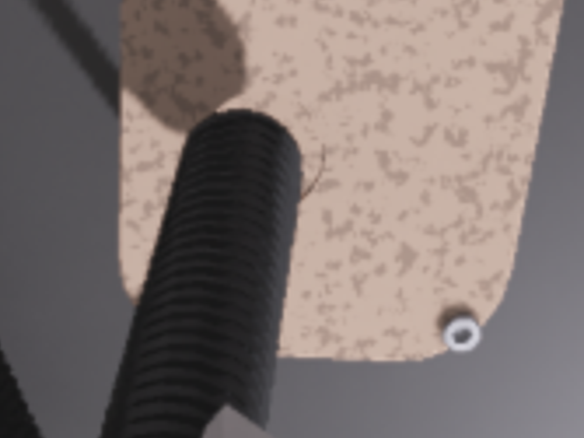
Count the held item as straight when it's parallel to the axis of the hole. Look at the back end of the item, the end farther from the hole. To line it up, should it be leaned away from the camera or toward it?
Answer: Toward it

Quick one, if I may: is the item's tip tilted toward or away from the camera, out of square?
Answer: Toward

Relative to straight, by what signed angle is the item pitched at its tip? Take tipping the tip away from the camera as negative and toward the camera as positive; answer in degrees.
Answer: +8°

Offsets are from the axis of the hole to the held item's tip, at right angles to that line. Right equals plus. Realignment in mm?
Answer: 2 mm

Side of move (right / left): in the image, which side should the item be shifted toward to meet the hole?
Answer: Right

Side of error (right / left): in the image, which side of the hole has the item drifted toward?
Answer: Left

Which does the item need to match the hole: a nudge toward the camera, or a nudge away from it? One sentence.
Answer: It needs a nudge away from the camera.

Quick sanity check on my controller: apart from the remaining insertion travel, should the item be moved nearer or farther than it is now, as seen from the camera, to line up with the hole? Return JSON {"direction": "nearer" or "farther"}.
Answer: {"direction": "farther"}

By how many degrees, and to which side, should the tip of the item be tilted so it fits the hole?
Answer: 6° to the left
